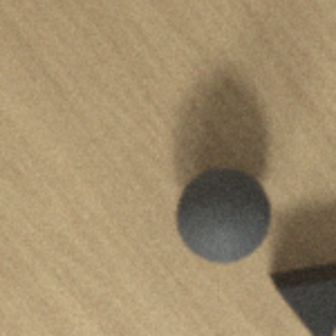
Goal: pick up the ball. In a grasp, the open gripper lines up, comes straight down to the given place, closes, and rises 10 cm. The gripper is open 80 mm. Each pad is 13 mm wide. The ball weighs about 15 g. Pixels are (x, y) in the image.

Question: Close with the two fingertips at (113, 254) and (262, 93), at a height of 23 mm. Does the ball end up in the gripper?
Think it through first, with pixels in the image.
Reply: Way in: clear.
The fingers overlap it by 5 mm from their tips.
They only catch its edge, so the first finger pushes it aside.
Answer: No.
